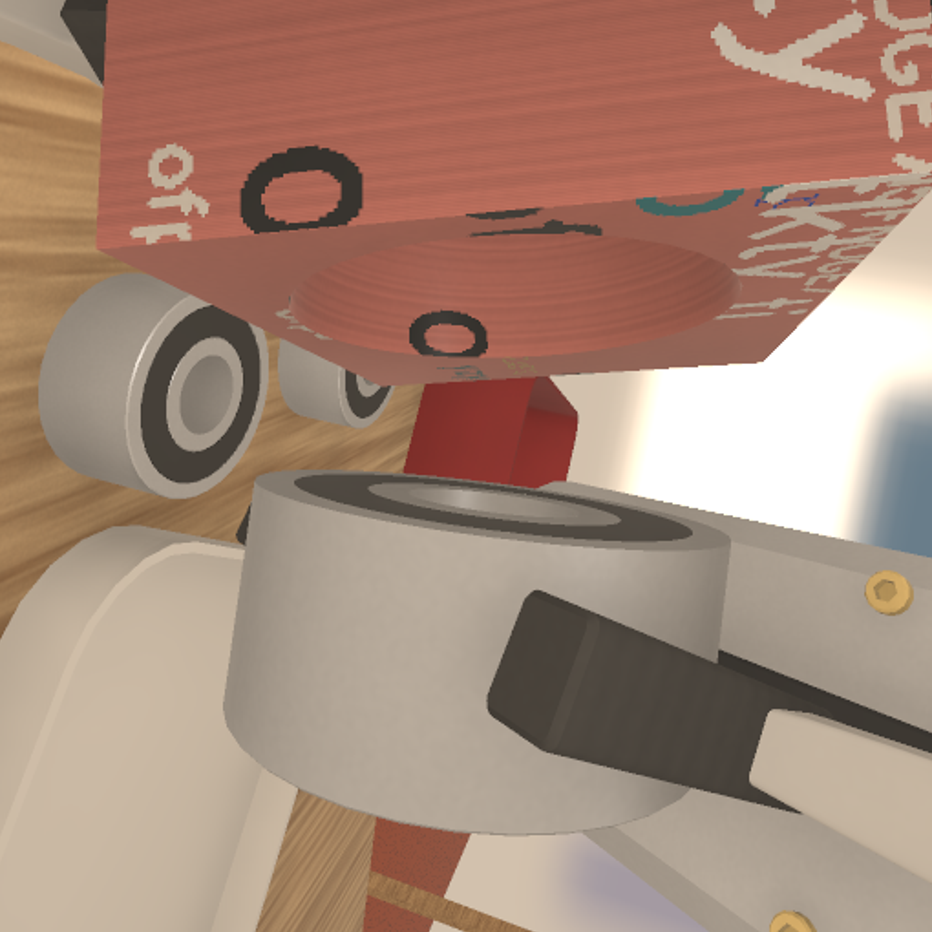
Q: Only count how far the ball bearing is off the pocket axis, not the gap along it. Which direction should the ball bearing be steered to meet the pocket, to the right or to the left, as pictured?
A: It should be steered to the right.
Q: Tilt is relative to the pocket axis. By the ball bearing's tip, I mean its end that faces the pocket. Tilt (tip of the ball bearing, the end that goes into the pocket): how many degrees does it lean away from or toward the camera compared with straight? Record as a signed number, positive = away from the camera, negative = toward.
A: -6.5°
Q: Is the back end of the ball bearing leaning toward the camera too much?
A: No
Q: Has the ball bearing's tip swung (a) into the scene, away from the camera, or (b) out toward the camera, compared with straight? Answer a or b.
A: b
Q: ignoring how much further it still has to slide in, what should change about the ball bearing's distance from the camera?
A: make it farther
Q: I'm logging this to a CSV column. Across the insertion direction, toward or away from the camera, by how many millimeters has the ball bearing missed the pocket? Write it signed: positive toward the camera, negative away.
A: 2
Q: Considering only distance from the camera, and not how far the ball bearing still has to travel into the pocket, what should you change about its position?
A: Move it farther from the camera
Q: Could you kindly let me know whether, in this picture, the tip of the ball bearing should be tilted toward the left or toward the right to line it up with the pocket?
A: The tip should be tilted toward the left.
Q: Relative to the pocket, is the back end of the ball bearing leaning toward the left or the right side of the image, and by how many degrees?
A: Toward the left side, 9.4 degrees
